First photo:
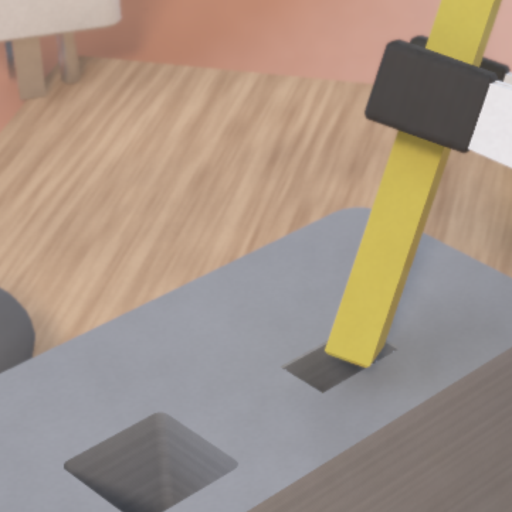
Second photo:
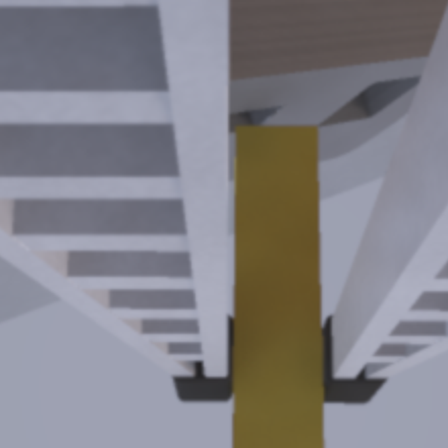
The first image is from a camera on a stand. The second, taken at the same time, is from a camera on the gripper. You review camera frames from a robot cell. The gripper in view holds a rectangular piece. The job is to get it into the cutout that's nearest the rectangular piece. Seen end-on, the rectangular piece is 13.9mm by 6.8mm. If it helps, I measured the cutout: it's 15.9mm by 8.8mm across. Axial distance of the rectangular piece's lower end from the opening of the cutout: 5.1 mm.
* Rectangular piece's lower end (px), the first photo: (354, 351)
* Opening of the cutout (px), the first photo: (340, 357)
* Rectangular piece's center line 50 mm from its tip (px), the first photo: (463, 26)
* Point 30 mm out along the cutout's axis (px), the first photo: (340, 185)
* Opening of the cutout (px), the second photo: (236, 123)
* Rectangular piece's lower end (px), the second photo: (275, 134)
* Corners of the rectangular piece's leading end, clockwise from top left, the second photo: (238, 124), (314, 124), (311, 143), (237, 143)
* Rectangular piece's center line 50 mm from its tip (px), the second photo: (276, 418)
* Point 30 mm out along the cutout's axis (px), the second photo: (299, 281)
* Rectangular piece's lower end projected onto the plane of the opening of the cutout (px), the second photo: (264, 106)
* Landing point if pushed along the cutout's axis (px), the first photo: (354, 379)
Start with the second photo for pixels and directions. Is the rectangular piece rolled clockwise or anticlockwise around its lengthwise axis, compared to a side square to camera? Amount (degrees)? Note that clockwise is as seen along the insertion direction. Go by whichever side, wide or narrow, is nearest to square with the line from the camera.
Clockwise, 4°
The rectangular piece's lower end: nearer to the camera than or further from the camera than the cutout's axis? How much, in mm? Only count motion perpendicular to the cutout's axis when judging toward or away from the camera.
Nearer, 2.2 mm
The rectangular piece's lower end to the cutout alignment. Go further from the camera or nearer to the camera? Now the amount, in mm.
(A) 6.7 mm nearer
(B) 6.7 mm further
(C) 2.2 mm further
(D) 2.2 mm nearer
C
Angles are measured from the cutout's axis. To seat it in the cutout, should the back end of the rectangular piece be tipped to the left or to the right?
right
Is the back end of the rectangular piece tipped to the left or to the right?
left
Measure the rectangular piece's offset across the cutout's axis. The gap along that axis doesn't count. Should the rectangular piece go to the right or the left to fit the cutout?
It should go to the left.
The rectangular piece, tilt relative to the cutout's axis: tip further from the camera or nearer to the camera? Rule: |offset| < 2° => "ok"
Further
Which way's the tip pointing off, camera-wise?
Away from the camera.
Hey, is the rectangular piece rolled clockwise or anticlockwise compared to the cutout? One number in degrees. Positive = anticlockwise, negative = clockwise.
32
